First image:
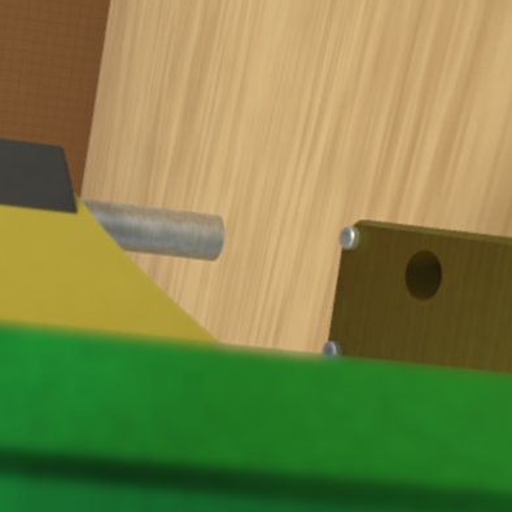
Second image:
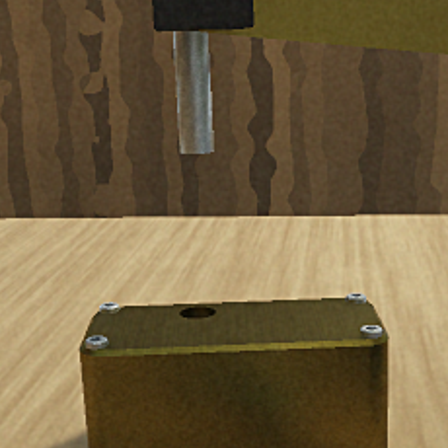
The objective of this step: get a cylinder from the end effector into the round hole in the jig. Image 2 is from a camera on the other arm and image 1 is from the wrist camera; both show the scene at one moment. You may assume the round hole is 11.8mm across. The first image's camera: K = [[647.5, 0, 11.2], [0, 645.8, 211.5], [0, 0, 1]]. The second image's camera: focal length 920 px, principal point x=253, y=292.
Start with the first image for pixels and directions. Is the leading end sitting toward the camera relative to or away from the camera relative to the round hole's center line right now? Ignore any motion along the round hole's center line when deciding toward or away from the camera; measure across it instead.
toward

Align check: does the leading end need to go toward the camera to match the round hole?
no
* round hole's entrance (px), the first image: x=422, y=275
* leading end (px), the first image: x=215, y=238
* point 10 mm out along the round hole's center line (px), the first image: x=381, y=270
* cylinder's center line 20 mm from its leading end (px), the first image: x=125, y=227
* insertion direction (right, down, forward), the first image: [0.99, 0.12, 0.08]
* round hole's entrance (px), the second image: x=197, y=312
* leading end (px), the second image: x=196, y=151
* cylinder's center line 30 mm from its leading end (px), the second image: x=191, y=49
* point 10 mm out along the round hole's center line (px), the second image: x=196, y=282
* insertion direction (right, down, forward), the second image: [0.03, 0.95, 0.30]
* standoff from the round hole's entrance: 51 mm
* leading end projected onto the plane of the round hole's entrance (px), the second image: x=204, y=309
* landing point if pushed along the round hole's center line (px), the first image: x=431, y=263

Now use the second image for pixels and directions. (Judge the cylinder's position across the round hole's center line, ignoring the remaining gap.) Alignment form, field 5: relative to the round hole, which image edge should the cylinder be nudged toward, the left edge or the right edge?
Left edge
